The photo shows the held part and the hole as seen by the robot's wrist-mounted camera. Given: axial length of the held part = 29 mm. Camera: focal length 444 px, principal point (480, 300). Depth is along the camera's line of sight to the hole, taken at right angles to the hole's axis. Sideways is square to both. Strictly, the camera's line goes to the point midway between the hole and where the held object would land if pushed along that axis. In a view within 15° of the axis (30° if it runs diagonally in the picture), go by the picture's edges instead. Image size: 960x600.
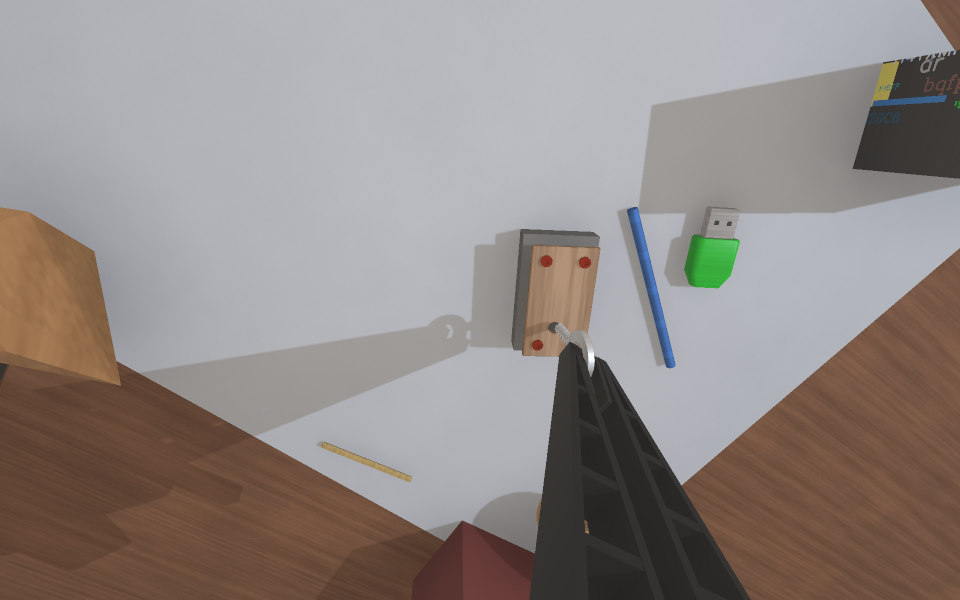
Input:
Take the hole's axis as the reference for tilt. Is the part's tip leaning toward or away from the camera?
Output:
It's leaning toward the camera.

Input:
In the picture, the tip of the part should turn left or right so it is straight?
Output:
right

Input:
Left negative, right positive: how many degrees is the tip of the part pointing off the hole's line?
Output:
-6°

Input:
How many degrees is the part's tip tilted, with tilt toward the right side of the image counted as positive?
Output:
-6°

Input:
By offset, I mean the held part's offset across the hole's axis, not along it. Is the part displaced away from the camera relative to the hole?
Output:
No

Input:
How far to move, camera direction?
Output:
1.3 mm away from the camera.

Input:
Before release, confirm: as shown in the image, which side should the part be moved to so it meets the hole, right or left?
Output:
Left

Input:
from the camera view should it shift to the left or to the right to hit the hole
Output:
to the left
